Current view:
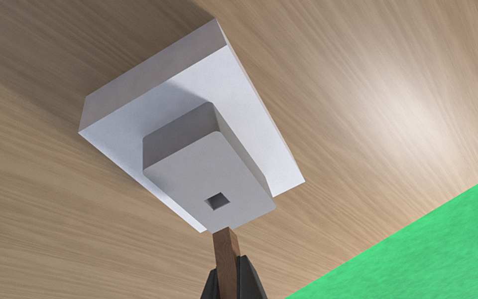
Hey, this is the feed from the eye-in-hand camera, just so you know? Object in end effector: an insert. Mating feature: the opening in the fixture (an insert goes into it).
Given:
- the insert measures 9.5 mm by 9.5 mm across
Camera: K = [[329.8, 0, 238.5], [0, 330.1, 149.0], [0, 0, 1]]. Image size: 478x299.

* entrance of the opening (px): [217, 201]
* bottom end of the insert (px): [224, 234]
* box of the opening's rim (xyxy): [203, 192, 229, 210]
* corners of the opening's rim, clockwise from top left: [203, 201], [220, 192], [229, 202], [213, 210]
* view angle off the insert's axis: 53°
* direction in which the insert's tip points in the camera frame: [-0.17, -0.62, 0.77]
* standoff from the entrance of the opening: 21 mm
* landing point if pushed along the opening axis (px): [217, 202]
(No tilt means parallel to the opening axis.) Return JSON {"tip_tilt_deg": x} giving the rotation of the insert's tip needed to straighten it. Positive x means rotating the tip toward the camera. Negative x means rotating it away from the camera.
{"tip_tilt_deg": 4}
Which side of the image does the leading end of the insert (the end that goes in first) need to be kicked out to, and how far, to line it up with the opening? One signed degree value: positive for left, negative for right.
2°
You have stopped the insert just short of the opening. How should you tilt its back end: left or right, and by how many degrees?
Right, 2°
